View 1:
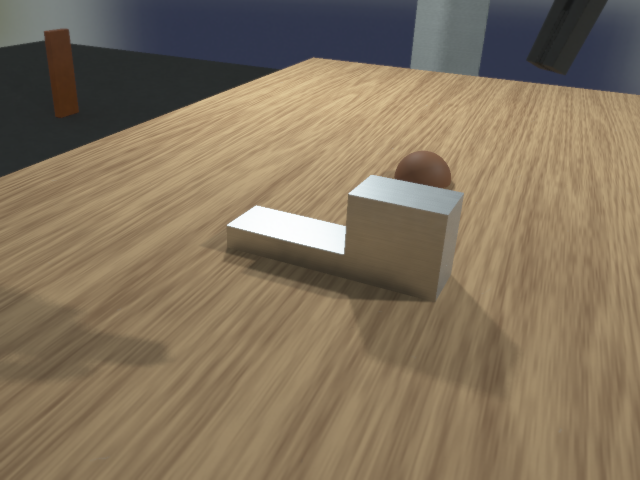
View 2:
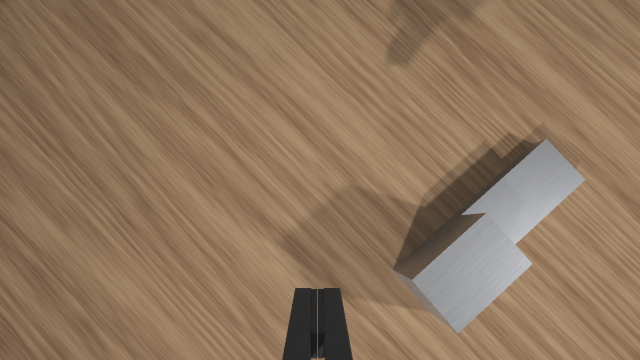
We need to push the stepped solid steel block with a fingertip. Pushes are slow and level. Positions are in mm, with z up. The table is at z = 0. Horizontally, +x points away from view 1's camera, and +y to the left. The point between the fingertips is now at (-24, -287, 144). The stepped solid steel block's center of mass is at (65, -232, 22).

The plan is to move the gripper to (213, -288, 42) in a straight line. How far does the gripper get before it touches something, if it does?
All the way
